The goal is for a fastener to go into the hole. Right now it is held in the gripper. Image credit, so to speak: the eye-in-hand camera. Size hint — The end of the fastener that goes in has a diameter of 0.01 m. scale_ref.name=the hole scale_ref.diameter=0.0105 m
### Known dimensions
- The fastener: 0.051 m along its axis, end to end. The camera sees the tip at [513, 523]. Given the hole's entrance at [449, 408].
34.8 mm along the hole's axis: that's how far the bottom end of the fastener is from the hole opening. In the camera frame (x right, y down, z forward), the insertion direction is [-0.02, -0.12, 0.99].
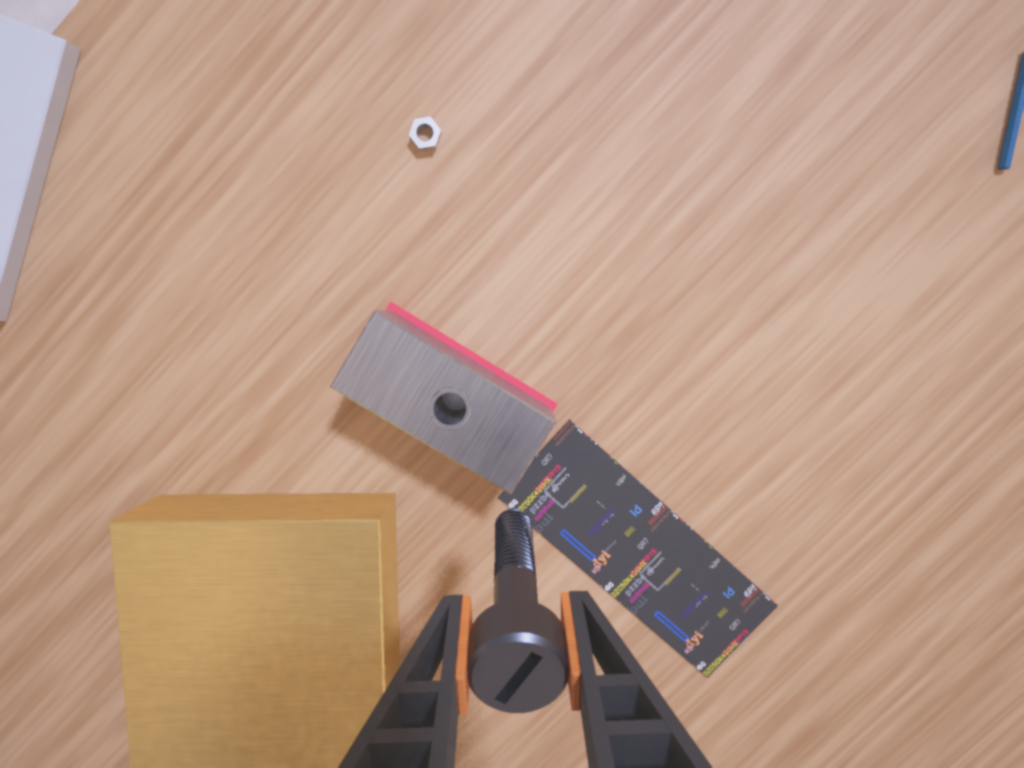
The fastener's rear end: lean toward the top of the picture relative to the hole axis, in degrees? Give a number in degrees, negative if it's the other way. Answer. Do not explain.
-12

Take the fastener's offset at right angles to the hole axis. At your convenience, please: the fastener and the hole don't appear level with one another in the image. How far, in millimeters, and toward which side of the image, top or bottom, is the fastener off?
Toward the bottom, 25.0 mm

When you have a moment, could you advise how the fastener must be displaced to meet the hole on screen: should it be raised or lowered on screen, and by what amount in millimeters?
Raised, 25.0 mm

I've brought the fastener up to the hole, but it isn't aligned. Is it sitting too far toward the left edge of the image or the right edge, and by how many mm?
The right edge, 19.4 mm

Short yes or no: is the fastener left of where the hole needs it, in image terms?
No

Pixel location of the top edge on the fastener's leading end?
[513, 507]

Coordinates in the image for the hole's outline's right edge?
[466, 408]

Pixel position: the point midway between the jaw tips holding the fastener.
[516, 609]

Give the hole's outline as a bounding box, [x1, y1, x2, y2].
[433, 392, 466, 425]

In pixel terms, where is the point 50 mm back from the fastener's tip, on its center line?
[518, 673]

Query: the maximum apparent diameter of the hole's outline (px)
33 px

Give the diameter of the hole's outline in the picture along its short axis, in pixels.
33 px

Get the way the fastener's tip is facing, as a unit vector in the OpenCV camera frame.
[-0.02, -0.33, 0.94]

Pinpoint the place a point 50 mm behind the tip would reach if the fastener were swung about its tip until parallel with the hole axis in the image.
[519, 622]

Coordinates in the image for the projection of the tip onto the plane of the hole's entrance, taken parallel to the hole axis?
[511, 485]
